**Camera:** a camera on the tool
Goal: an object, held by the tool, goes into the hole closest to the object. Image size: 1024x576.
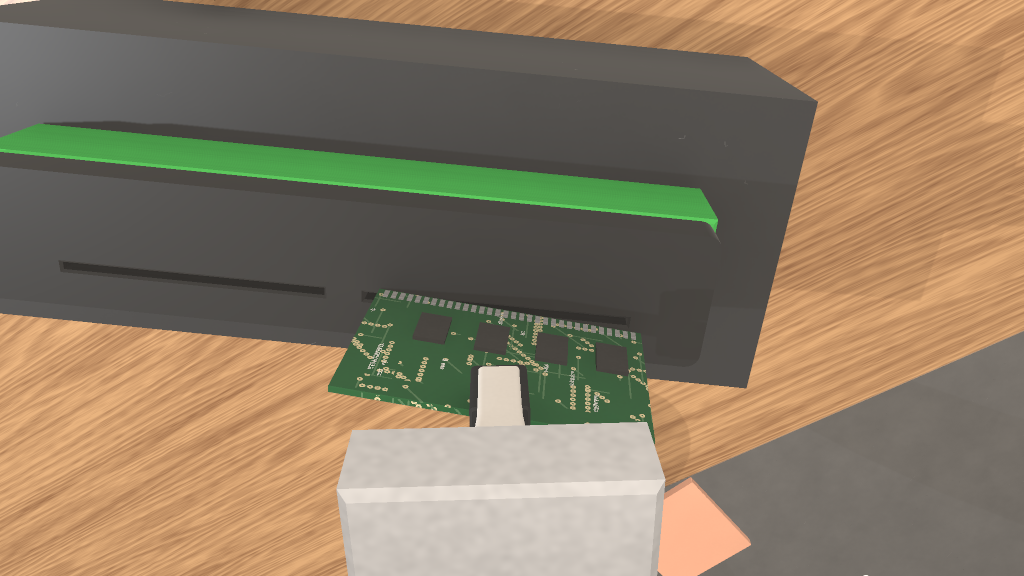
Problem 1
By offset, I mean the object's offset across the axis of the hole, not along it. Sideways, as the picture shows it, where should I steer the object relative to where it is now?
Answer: Further left
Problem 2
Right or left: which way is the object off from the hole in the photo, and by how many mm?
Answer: Right, 3.6 mm
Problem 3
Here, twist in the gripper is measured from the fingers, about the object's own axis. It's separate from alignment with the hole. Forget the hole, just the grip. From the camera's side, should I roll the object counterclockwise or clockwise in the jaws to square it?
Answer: counterclockwise
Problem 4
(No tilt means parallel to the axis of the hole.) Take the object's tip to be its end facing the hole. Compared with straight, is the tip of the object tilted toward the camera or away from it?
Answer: The tip is tilted 2° toward the camera.
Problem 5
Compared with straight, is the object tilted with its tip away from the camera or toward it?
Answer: It's tilted with its tip toward the camera.
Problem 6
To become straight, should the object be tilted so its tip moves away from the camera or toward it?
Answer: It should be tilted so its tip moves away from the camera.
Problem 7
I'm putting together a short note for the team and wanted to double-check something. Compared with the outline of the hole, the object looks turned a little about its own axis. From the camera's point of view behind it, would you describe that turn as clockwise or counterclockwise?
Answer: Clockwise
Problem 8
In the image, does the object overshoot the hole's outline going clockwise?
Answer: Yes.
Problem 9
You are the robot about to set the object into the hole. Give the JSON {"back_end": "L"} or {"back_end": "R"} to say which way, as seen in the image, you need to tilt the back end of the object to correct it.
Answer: {"back_end": "R"}
